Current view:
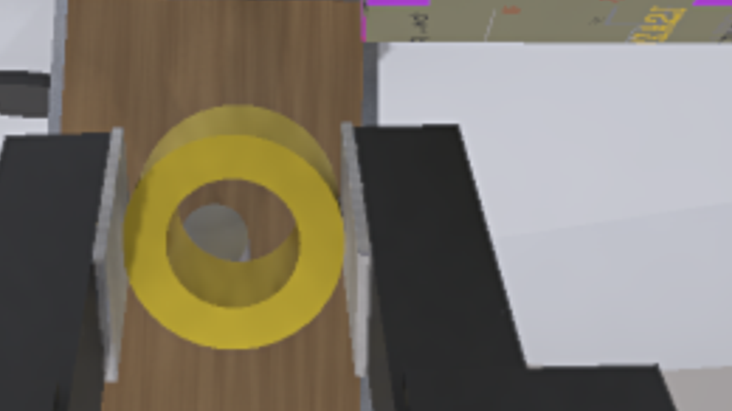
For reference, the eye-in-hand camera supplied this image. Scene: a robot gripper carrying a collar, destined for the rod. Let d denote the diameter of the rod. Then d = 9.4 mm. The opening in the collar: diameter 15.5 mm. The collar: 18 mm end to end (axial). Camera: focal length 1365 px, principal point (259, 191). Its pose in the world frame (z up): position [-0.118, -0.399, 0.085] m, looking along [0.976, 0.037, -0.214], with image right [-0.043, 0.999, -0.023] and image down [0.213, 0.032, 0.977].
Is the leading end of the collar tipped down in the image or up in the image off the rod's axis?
up
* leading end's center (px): (238, 203)
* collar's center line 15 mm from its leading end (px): (233, 236)
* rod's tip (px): (214, 237)
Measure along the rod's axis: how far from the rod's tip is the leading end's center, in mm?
Can't tell exactly when looking along the axis: roughly 0 to 20 mm. A look from the side would help.
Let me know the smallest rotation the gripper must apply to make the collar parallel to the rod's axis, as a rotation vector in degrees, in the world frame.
[2, -27, 0]
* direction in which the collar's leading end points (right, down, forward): [0.02, -0.25, 0.97]
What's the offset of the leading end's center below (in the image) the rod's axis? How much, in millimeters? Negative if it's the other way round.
-1
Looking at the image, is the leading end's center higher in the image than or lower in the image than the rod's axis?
higher
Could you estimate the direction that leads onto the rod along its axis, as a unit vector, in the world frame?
[1.00, 0.06, 0.00]
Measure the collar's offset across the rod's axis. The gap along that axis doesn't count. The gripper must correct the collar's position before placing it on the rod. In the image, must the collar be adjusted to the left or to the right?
To the left
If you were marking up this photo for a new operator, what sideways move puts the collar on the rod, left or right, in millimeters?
Left, 4 mm
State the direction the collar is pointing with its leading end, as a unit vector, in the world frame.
[0.89, 0.05, -0.45]
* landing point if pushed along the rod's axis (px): (242, 228)
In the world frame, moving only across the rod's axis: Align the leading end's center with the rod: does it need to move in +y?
no
